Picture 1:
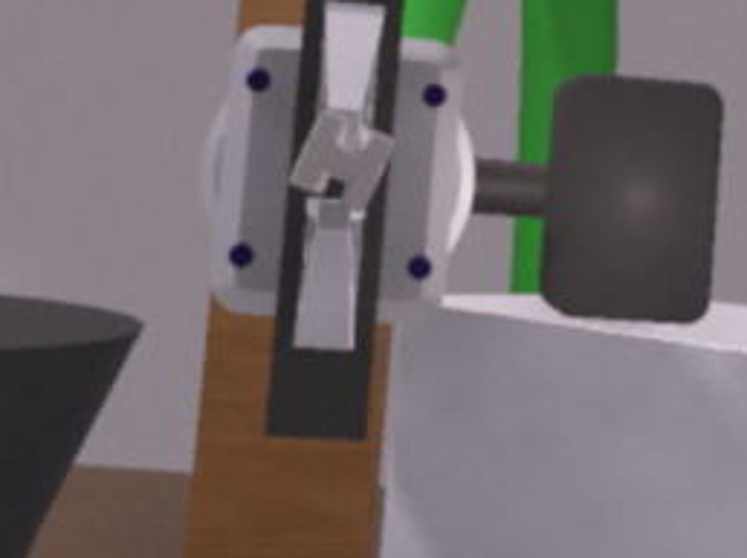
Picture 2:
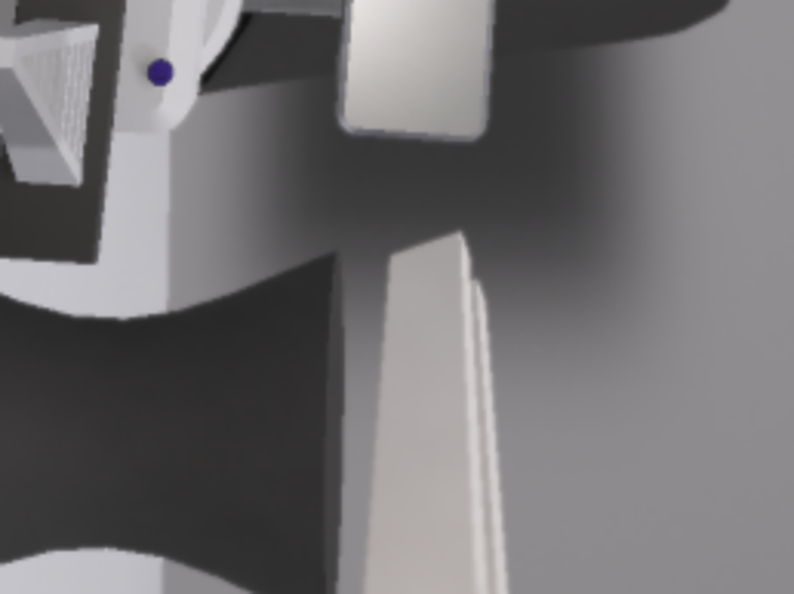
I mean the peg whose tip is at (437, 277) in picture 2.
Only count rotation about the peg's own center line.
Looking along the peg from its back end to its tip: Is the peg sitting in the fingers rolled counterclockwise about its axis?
Yes
